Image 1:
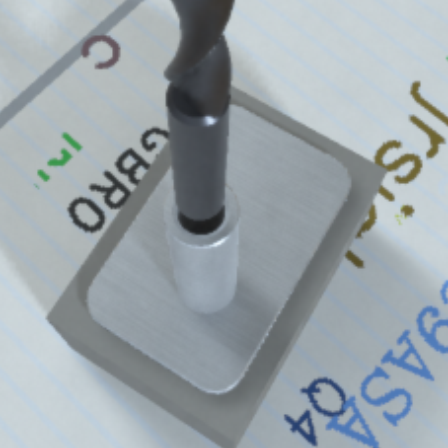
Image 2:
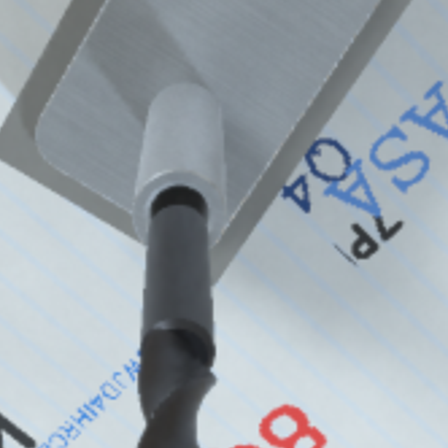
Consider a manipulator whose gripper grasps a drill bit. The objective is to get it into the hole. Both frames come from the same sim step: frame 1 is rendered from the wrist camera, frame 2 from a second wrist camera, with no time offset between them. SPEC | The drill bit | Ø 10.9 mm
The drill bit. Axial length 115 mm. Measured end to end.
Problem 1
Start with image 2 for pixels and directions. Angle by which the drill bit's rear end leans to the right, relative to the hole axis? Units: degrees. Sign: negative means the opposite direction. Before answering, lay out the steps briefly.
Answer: Leading end at (178, 232)
50 mm back along its center line: (177, 351)
If it were straight, that would be at (170, 351)
The difference has a component of 6.9 px to the right
At about 7.01 px/mm, that's 6.9 / 7.01 = 1.0 mm
Its rear end leans asin(1.0 / 50) = 1° that way, so its leading end points to the left
Final answer: +1

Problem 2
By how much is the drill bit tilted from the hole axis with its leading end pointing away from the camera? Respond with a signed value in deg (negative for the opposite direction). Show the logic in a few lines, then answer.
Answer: If it were straight, the drill bit would be seen about 20° from end-on
It's seen about 20° from end-on
Its rear end leans 20 - 20 = 0°
Final answer: 0

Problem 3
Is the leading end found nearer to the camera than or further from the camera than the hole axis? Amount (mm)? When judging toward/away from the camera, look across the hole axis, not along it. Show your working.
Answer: Image 2: leading end at (178, 232), hole at (179, 215)
Image 1: leading end at (199, 197), hole at (201, 210)
Let g be the gap along the axis, d the offset away from image 2's camera, and s the offset to the right in image 2
s ≈ 0.0 mm
In image 2 it looks 2.9 mm out along the axis: 0.32 g + 0.95 d = 2.9
In image 1 it looks 2.7 mm out along the axis: 0.32 g - 0.94 d - 0.12 s = 2.7
Solving: g = 8.7 mm, d = 0.1 mm
Final answer: further, 0.1 mm
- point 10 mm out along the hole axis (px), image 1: (199, 195)
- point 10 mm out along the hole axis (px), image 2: (178, 234)
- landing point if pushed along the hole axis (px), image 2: (179, 216)
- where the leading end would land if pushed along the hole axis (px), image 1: (200, 210)
